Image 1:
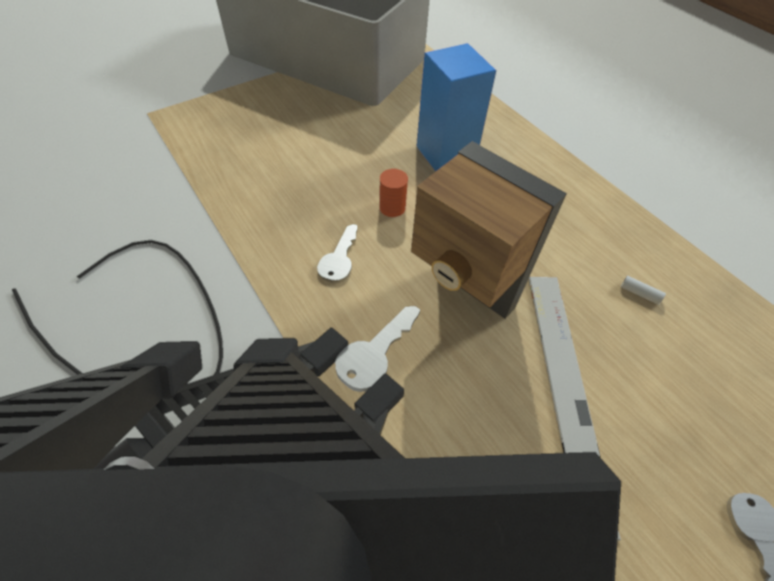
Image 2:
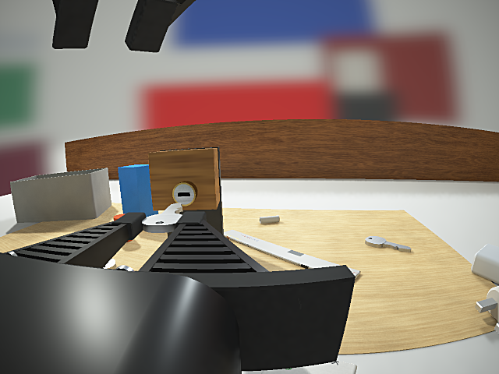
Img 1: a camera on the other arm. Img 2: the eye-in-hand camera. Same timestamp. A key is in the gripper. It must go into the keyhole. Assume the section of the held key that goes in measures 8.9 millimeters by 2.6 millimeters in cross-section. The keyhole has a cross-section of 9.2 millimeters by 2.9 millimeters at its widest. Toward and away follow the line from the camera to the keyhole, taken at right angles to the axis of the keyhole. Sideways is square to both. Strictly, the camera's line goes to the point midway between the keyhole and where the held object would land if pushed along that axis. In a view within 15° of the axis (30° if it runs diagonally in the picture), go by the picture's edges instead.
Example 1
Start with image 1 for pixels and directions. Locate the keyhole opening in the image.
(445, 276)
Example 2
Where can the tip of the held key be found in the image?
(417, 309)
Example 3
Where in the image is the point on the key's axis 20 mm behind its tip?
(388, 338)
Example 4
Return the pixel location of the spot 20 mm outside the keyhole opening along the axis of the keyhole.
(417, 301)
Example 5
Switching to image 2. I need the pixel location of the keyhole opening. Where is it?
(183, 194)
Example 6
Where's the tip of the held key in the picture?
(179, 205)
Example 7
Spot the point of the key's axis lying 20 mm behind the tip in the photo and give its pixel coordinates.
(171, 213)
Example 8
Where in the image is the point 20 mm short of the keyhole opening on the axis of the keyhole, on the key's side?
(176, 200)
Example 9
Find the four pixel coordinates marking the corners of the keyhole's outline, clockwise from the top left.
(177, 192), (189, 192), (190, 196), (177, 196)
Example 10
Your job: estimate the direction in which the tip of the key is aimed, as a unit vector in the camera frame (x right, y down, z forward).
[-0.04, -0.17, 0.99]
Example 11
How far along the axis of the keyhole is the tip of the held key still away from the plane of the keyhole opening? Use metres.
0.0221 m
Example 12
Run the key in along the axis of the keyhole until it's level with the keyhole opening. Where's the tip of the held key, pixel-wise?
(186, 197)
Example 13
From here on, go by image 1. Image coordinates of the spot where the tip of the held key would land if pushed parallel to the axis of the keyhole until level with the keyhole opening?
(447, 281)
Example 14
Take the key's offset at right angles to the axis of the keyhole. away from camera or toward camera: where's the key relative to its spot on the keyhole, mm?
away from camera, 1.6 mm
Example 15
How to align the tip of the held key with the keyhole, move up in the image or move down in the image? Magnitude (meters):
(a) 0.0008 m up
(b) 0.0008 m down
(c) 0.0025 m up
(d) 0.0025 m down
c
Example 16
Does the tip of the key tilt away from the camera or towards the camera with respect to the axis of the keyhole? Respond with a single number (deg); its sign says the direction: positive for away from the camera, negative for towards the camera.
1
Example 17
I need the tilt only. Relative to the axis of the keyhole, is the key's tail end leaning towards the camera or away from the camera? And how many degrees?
1 degree towards
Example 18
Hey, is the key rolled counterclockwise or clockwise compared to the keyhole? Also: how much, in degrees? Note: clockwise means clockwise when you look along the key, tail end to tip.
0 degrees
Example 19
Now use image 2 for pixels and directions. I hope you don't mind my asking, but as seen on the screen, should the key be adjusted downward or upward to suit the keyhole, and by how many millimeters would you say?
Upward, 2.3 mm
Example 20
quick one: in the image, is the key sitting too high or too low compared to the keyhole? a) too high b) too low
b
